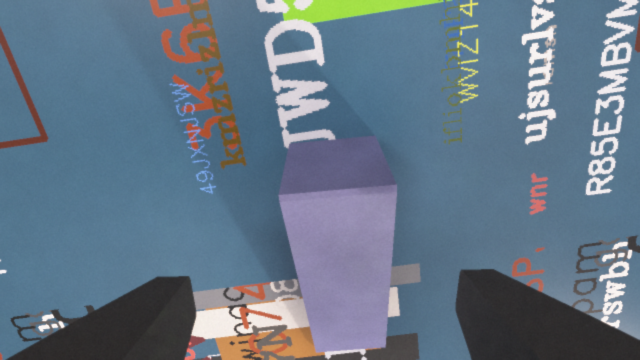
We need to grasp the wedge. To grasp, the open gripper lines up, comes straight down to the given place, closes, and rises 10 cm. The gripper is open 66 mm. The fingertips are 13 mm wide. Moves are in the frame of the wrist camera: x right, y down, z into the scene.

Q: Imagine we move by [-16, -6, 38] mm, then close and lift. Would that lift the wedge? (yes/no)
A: no

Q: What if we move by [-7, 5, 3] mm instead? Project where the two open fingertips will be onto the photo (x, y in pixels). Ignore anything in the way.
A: [168, 312] and [426, 306]

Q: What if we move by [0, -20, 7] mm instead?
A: [201, 212] and [448, 206]

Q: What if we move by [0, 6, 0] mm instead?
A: [193, 320] and [457, 314]
